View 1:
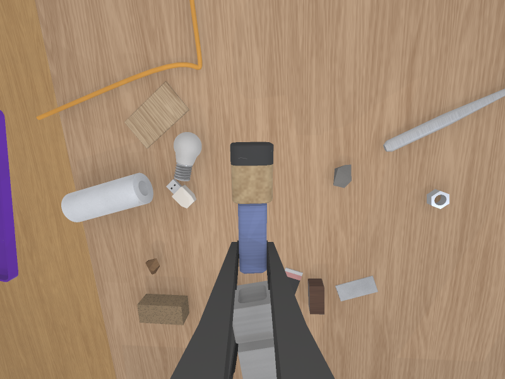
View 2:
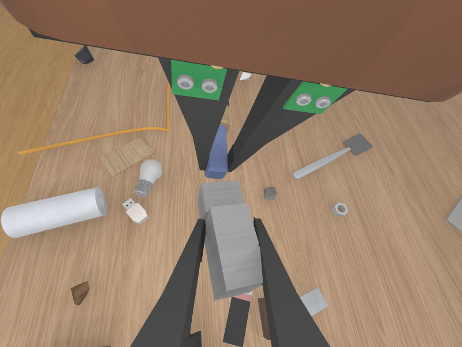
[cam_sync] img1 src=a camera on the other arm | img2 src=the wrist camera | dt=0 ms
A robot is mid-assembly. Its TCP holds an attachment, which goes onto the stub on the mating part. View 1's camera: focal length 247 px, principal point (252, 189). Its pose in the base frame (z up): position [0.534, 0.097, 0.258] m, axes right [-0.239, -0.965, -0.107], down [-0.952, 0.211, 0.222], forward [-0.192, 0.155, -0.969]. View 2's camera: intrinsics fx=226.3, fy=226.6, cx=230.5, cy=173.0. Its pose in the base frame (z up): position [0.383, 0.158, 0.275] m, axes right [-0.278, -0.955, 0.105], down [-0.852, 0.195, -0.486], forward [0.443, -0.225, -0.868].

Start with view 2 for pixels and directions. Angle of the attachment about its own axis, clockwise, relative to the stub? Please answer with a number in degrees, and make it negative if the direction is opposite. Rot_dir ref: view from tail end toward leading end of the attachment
-2
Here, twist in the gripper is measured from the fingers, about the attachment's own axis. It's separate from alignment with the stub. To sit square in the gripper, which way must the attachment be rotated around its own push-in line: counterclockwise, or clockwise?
It must be rotated counterclockwise, by 12 degrees.
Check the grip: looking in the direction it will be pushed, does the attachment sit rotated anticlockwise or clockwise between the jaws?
It sits rotated clockwise between the jaws.
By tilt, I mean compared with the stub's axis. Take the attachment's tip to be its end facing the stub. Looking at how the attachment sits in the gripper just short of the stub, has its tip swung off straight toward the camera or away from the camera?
Its tip has swung 6° away from the camera.
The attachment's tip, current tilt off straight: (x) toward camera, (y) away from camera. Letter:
y
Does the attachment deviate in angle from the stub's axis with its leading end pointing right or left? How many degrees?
Left, 10°
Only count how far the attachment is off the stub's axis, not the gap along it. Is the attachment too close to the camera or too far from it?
Too close
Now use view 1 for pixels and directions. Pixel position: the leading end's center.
(252, 293)
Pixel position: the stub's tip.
(252, 267)
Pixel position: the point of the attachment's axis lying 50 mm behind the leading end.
(265, 367)
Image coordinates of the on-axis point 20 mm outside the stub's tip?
(252, 296)
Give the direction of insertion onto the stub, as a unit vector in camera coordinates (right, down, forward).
[-0.01, -0.97, -0.25]
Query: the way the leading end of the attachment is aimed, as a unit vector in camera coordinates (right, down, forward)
[-0.17, -0.98, -0.12]
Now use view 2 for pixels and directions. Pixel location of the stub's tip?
(216, 175)
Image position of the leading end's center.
(217, 191)
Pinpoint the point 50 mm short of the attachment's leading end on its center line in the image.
(233, 263)
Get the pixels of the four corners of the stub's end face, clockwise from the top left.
(210, 170), (225, 172), (221, 179), (207, 178)
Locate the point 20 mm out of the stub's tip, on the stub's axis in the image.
(216, 200)
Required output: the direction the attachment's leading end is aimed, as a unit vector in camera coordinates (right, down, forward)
[-0.22, -0.82, 0.53]
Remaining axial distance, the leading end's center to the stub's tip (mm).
15 mm
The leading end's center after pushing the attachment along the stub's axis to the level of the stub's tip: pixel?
(216, 172)
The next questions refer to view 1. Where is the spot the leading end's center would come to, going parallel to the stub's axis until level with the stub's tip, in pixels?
(252, 271)
